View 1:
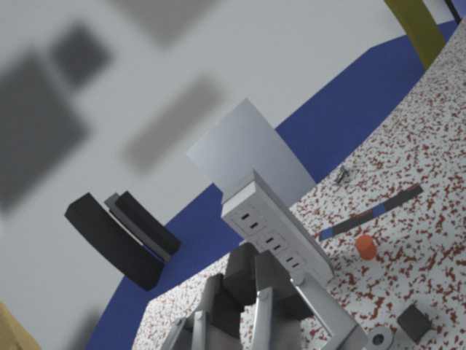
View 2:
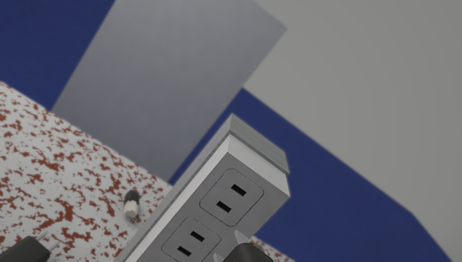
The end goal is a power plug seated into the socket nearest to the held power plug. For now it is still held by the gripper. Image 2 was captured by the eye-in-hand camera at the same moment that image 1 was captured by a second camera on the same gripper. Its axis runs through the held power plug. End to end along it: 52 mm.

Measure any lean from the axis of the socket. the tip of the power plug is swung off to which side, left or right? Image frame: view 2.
left

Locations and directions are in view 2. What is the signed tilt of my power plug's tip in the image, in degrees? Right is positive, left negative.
-14°

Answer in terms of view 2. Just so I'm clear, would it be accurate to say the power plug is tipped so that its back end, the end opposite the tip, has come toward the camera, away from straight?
Yes

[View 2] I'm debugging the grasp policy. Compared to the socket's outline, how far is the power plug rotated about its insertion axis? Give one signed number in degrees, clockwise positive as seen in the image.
5°

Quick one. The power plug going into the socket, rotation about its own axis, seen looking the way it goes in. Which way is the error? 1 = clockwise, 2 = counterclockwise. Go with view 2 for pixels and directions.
1

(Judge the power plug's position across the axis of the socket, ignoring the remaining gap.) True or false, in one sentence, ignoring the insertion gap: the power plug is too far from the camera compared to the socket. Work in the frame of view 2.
False, it is not too far from the camera.

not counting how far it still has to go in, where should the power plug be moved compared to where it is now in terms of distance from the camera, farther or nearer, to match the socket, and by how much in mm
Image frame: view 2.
farther, 2.3 mm

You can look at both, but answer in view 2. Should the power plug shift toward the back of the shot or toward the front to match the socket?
Toward the back

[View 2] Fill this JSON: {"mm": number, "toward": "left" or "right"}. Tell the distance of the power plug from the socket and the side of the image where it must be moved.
{"mm": 1.4, "toward": "left"}

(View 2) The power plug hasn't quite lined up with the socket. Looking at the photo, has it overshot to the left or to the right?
It has overshot to the right.

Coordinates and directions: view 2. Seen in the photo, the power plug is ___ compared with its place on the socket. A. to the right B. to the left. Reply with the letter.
A
